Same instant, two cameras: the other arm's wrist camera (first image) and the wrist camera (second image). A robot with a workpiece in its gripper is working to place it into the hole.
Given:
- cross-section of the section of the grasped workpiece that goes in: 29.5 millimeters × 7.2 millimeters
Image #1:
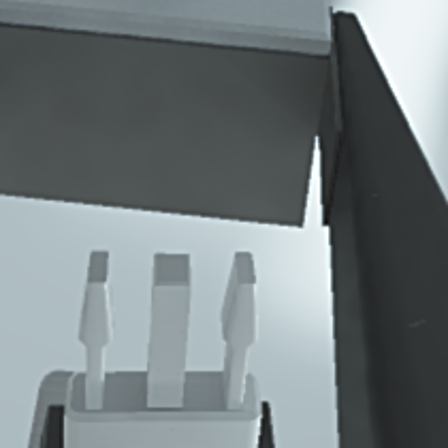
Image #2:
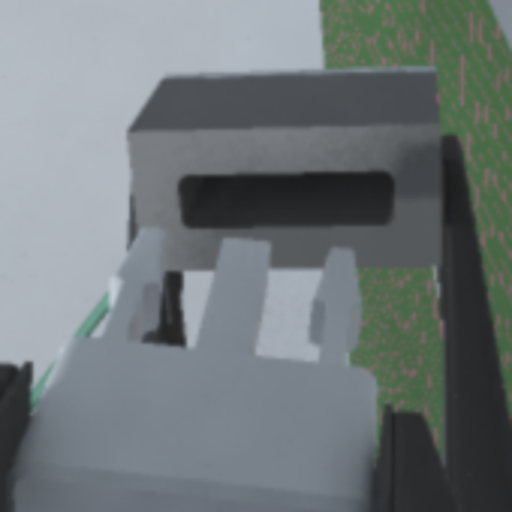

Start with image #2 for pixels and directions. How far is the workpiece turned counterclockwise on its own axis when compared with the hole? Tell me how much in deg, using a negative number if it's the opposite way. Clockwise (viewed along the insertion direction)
-8

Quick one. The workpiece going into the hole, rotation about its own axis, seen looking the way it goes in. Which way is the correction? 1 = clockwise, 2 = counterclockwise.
2

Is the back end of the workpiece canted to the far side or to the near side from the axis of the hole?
far side

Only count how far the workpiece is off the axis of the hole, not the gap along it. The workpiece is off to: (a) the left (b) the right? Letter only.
a

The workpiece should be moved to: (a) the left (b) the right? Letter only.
b

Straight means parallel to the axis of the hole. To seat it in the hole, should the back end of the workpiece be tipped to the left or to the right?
left

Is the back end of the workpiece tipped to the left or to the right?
right

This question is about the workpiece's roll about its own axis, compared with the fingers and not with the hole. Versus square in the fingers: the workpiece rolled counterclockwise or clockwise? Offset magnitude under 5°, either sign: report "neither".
neither

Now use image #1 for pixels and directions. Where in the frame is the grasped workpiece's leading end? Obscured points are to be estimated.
(172, 267)

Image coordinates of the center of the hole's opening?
(157, 158)

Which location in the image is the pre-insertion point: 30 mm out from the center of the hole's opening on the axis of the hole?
(151, 298)

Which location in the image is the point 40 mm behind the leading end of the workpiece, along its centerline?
(160, 442)

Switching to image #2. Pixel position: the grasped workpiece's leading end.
(245, 262)

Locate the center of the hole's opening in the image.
(286, 200)

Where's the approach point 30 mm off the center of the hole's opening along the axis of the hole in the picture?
(264, 288)

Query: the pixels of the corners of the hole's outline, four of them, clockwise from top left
(176, 175), (393, 170), (395, 225), (181, 229)

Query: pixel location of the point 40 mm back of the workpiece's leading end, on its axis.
(202, 458)

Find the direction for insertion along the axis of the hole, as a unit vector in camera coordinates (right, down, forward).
[0.07, -0.40, 0.91]

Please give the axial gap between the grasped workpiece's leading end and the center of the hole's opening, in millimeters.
22.2 mm

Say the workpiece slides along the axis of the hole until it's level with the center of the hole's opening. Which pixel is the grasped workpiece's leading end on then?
(263, 200)

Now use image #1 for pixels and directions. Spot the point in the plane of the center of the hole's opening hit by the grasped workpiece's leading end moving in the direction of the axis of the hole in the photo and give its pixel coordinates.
(178, 161)

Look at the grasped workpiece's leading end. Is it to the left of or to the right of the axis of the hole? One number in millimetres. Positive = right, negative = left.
3.2

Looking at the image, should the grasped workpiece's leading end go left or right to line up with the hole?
left

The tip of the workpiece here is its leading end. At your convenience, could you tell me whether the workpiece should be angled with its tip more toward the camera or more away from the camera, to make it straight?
Toward
